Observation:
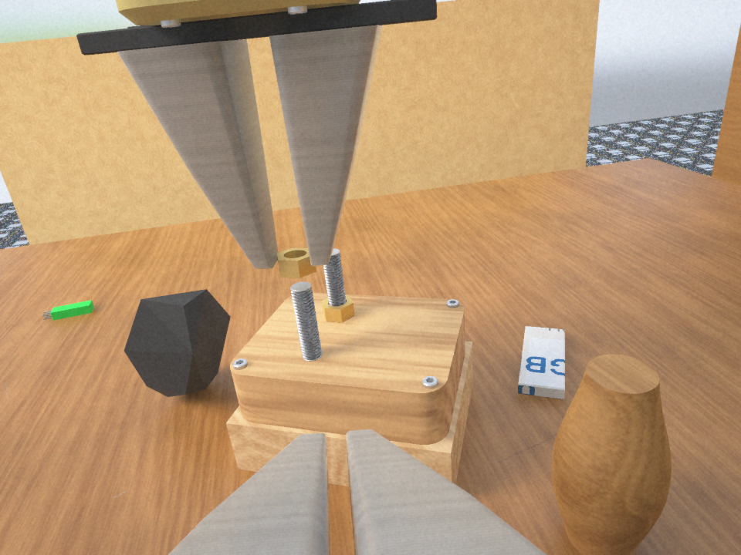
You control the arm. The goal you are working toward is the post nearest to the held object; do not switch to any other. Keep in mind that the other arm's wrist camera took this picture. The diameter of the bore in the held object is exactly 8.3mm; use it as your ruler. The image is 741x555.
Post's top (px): (300, 286)
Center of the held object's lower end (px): (297, 271)
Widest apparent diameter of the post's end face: 21 px
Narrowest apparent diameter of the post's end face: 9 px
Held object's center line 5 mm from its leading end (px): (295, 258)
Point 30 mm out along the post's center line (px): (287, 207)
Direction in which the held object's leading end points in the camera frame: [0.07, 0.92, 0.39]
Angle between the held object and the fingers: 3°
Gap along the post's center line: 5.3 mm
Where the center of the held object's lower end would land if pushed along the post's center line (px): (299, 284)
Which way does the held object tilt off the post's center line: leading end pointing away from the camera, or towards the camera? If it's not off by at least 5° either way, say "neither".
neither
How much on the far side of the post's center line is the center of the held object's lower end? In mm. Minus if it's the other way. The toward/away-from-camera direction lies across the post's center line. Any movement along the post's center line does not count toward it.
+1.4
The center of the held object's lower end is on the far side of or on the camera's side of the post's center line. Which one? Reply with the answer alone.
Far side
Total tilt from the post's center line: 3°
